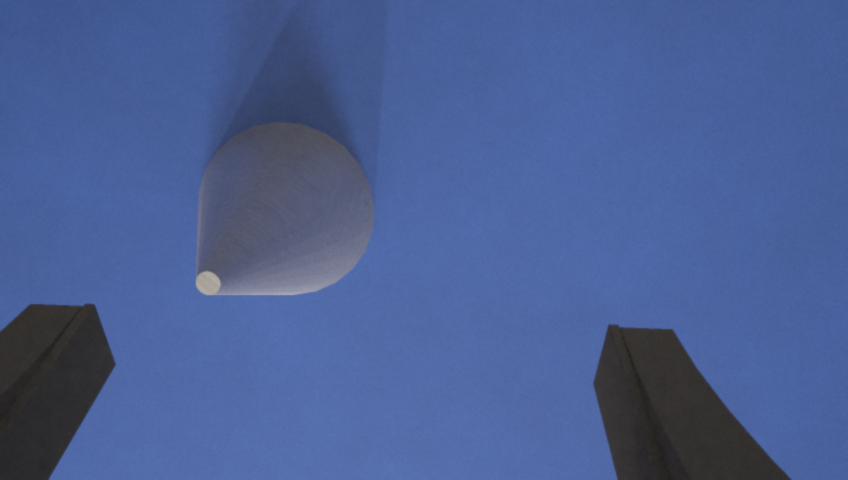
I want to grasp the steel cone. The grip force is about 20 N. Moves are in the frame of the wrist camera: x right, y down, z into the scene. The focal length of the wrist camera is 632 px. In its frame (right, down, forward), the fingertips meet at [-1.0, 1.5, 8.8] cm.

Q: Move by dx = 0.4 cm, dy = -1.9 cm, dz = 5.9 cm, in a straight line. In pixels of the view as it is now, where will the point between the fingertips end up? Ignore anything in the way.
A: [399, 220]

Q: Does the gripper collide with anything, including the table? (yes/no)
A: yes

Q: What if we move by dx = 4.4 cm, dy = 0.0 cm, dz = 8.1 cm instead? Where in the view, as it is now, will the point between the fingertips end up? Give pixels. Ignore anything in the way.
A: [549, 294]

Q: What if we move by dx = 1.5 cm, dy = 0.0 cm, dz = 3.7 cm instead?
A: [450, 313]
